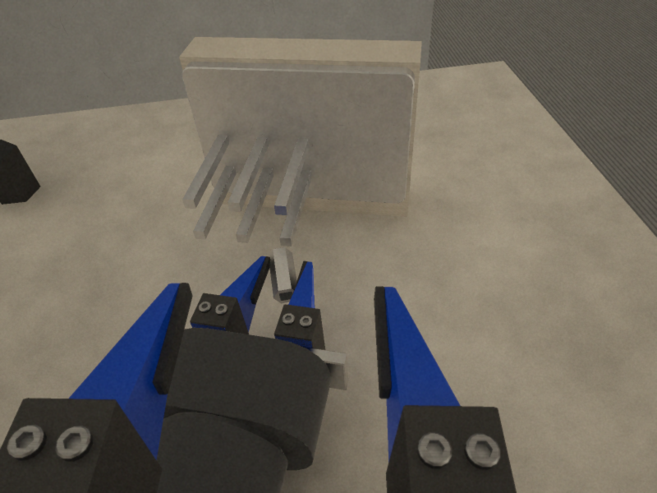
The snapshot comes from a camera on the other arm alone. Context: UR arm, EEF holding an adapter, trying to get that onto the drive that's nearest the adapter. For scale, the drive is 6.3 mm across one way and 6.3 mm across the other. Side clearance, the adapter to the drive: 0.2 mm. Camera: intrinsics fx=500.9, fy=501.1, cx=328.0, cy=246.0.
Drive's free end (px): (285, 242)
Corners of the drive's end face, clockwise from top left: (279, 237), (290, 238), (291, 246), (280, 245)
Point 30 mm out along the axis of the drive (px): (272, 283)
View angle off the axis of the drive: 48°
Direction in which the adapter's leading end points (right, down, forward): [-0.17, -0.75, 0.64]
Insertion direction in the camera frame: [0.16, -0.71, 0.68]
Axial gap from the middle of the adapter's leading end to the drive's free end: 7.4 mm
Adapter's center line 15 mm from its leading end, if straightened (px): (273, 275)
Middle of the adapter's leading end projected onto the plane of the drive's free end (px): (283, 244)
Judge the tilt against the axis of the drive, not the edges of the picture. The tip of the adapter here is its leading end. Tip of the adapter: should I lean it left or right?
Right.
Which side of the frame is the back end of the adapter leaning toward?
Right
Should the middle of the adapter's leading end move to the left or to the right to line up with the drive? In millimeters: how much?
0.8 mm right
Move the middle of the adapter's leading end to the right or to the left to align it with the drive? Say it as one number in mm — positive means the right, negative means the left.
0.8
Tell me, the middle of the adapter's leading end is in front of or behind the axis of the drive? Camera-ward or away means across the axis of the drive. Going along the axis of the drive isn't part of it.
Behind
